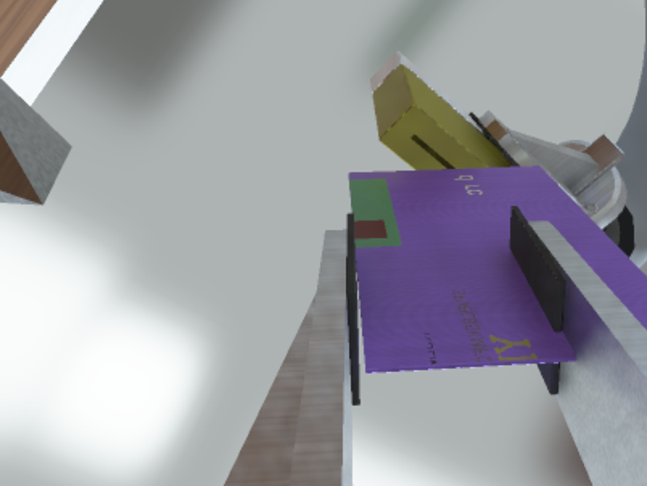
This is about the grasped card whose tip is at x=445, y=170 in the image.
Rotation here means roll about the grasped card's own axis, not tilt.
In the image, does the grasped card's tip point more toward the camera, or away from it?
away
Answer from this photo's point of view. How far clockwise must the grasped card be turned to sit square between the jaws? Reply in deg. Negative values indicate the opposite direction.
-1.0
